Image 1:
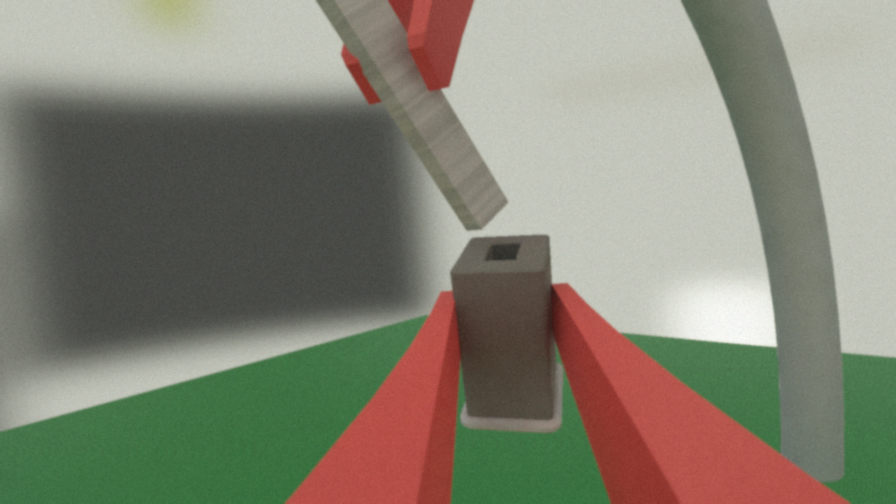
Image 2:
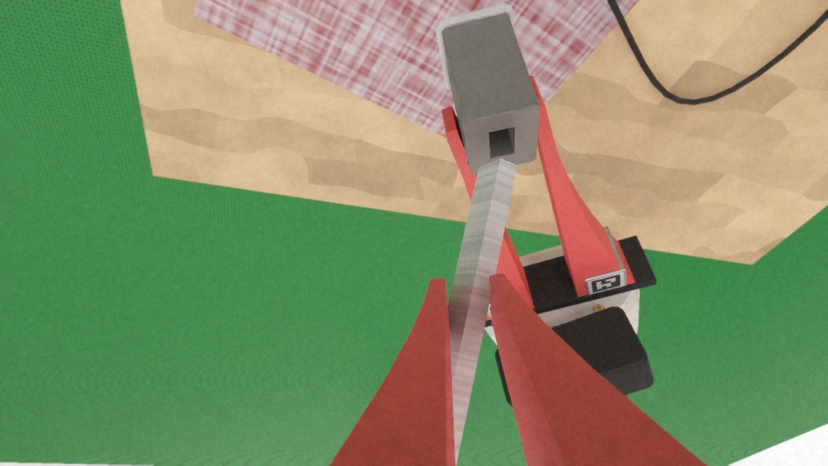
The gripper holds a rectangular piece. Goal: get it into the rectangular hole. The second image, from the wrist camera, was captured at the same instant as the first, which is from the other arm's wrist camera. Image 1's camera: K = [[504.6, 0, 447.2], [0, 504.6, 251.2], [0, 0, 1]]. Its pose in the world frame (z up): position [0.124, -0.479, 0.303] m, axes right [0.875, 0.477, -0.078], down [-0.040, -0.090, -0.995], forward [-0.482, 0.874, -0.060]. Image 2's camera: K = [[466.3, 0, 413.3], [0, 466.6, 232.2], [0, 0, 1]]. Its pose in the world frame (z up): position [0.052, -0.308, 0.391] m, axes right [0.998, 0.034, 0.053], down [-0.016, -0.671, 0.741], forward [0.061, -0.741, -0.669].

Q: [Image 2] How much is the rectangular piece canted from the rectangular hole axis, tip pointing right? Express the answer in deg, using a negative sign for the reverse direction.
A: 25
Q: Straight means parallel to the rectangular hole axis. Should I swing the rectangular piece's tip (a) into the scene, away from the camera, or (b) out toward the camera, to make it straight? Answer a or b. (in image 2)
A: a
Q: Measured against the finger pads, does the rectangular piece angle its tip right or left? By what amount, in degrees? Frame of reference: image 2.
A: 17° right
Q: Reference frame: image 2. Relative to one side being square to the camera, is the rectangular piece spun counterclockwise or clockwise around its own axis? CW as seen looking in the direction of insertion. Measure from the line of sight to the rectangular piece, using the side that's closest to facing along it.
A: clockwise
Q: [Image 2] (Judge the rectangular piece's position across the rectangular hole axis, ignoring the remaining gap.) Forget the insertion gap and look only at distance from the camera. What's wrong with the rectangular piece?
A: Too close to the camera.
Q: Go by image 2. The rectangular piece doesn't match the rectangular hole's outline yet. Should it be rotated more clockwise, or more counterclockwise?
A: It should be rotated more counterclockwise.
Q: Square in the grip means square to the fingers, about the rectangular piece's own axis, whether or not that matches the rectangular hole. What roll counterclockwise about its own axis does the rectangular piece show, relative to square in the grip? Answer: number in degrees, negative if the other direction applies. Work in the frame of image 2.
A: -31
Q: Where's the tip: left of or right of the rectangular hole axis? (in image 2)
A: left
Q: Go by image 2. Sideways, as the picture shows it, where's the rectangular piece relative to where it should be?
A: Too far left
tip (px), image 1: [488, 216]
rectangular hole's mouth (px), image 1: [503, 251]
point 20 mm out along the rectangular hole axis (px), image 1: [494, 156]
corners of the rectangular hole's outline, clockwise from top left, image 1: [491, 243], [520, 242], [515, 259], [483, 260]
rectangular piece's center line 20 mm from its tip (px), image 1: [436, 135]
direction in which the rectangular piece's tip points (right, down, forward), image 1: [0.53, 0.77, 0.35]
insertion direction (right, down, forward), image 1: [0.11, 0.94, 0.31]
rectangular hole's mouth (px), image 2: [502, 143]
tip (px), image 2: [497, 166]
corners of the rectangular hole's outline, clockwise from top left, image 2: [489, 133], [514, 127], [514, 153], [490, 158]
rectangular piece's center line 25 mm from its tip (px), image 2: [476, 263]
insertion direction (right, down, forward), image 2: [-0.13, -0.87, 0.47]
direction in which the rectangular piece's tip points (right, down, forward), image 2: [0.23, -0.95, 0.21]
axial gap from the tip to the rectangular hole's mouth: 7.3 mm
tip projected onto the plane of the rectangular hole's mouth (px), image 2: [491, 143]
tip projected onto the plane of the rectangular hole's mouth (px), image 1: [491, 249]
